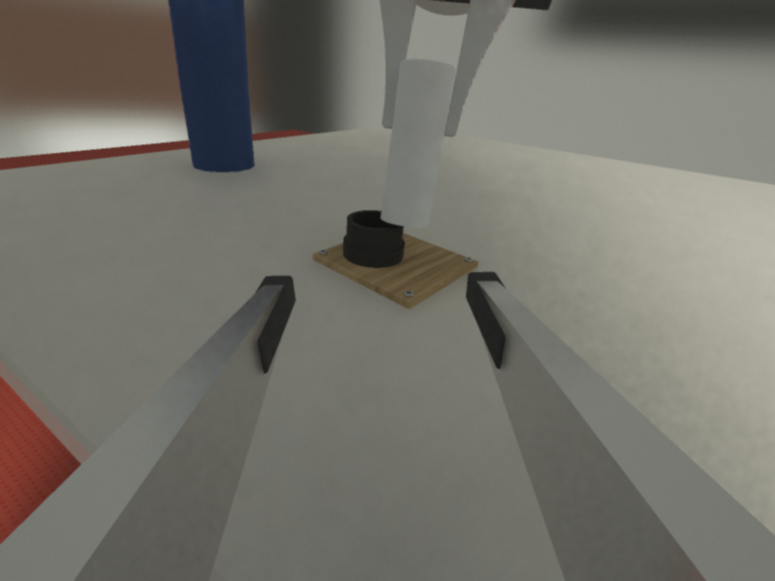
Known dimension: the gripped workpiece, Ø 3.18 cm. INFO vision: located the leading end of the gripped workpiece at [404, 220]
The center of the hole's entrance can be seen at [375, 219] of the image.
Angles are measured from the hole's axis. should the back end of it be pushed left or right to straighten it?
left
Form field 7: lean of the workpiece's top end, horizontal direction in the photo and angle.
Right, 3°
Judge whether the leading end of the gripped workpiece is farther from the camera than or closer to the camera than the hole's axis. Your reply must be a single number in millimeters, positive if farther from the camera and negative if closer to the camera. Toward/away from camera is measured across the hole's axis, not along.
-5.0
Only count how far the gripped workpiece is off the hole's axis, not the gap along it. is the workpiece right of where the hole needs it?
yes
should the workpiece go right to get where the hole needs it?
no
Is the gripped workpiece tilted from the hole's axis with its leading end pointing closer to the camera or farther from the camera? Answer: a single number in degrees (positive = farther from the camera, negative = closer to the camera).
-8
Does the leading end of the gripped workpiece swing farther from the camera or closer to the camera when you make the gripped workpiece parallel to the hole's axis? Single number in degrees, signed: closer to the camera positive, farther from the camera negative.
-8
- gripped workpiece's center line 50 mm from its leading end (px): [416, 140]
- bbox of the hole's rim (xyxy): [352, 211, 399, 228]
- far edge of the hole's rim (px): [377, 211]
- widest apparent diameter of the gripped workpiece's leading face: 48 px
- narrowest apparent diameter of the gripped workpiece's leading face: 10 px
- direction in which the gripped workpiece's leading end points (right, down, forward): [-0.13, 0.92, 0.37]
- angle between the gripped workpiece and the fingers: 20°
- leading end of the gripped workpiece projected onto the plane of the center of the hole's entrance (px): [404, 224]
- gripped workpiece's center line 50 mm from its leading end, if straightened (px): [413, 140]
